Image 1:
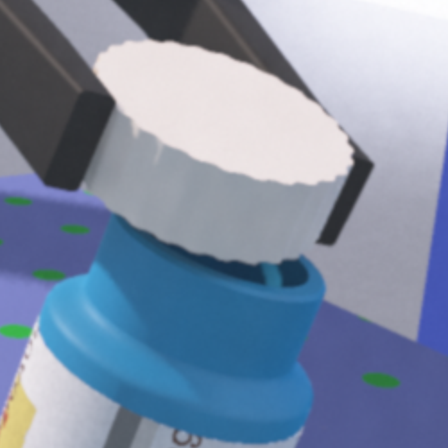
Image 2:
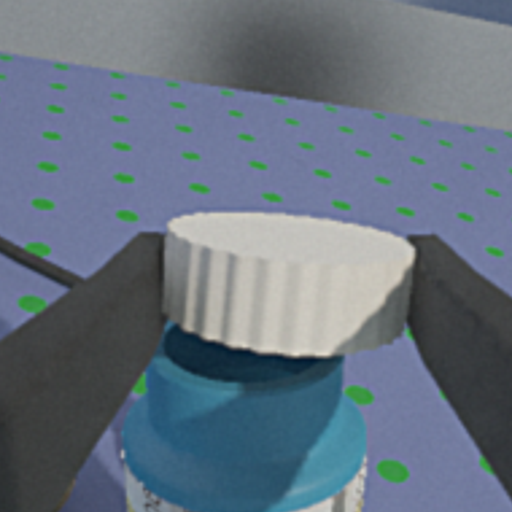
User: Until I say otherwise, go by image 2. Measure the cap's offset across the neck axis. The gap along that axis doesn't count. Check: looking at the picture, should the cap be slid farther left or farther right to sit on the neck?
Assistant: Farther left

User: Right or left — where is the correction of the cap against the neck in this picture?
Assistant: Left

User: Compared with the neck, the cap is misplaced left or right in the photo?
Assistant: Right

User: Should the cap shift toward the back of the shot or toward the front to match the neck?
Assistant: Toward the back

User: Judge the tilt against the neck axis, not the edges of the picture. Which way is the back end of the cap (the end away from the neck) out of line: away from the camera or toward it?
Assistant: Away from the camera

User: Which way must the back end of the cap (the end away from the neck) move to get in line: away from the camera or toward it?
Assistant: Toward it

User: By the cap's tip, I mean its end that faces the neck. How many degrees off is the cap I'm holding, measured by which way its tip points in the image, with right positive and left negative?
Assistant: -5°
